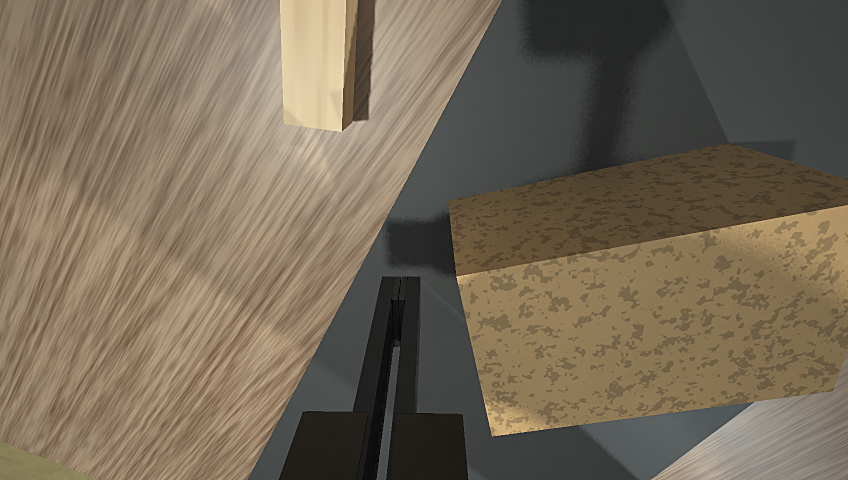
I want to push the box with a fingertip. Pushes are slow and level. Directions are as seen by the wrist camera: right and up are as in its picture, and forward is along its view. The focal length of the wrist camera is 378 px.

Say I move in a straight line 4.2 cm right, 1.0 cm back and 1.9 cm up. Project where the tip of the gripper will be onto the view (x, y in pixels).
(520, 251)

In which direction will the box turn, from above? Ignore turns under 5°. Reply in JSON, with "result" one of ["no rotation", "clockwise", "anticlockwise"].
{"result": "clockwise"}
